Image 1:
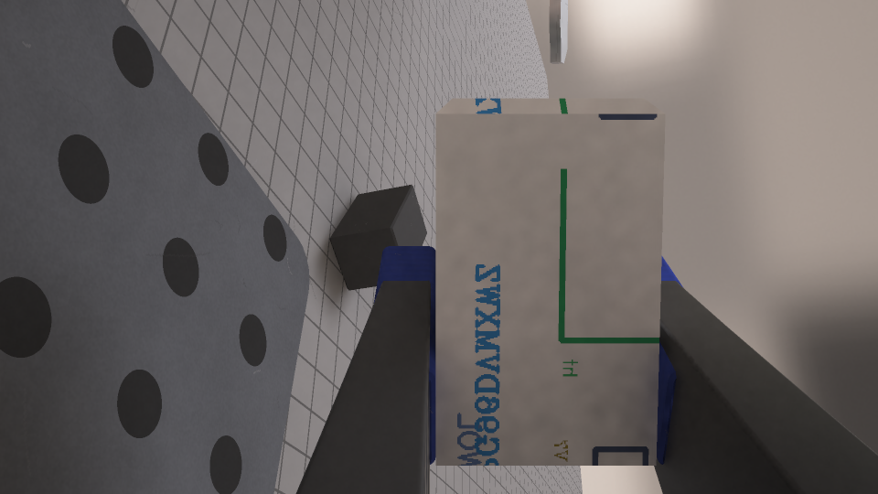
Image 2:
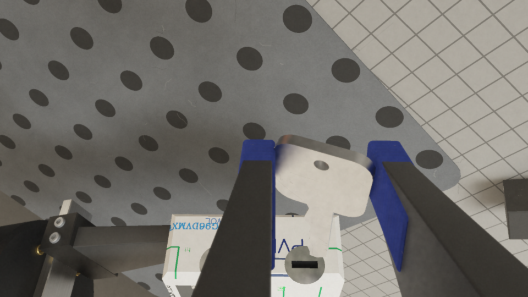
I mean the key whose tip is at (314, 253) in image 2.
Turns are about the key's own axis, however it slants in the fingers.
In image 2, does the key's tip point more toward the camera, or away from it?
away
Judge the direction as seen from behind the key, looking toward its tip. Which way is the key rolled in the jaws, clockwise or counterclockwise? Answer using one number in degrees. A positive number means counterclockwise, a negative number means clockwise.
-21
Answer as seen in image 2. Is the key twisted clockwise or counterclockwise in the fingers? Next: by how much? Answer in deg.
clockwise, 21°
